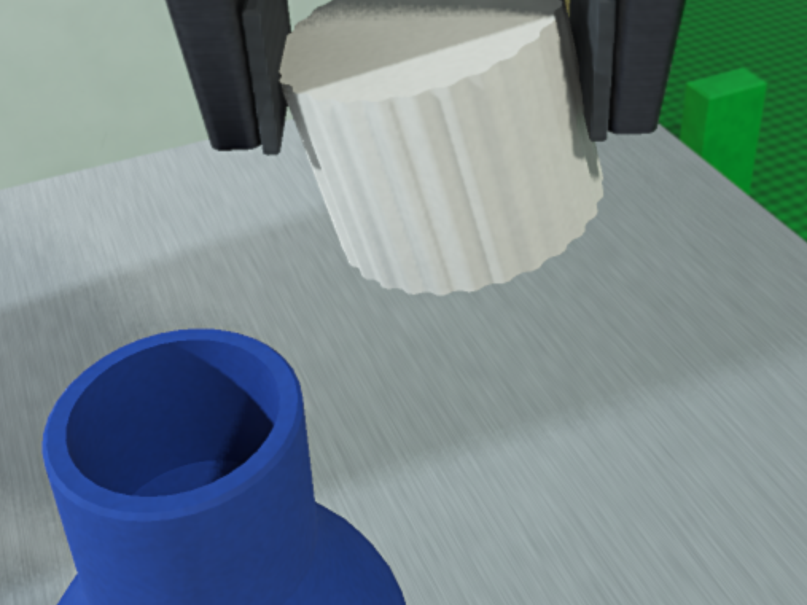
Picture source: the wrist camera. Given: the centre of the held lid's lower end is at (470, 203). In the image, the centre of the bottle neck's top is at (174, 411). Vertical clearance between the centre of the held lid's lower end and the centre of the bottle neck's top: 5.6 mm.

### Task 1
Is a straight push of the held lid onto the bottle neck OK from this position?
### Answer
Not yet. Swing the held lid's top 13° right and 2° toward the camera, pivoting on its lower end. Move the held lid 30.4 mm left and 19.5 mm toward the camera. Then push it straight on.
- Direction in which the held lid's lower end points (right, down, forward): [0.24, 0.83, 0.51]
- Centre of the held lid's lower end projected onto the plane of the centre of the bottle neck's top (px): (470, 246)
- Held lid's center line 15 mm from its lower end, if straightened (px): (469, 80)
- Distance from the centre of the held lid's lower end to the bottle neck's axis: 36.1 mm
